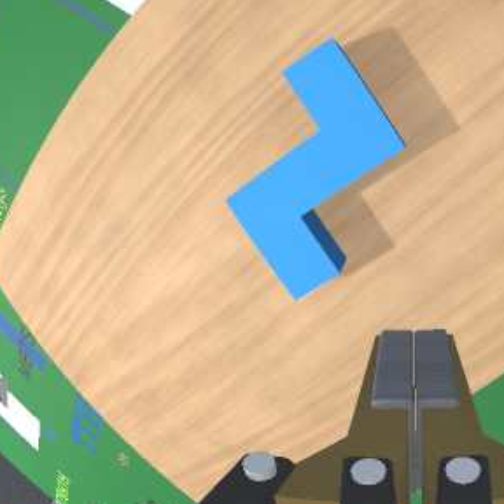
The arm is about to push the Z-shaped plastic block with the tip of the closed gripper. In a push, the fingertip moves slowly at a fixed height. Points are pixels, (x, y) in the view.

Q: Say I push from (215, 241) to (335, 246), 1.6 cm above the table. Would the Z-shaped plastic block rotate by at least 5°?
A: Yes.
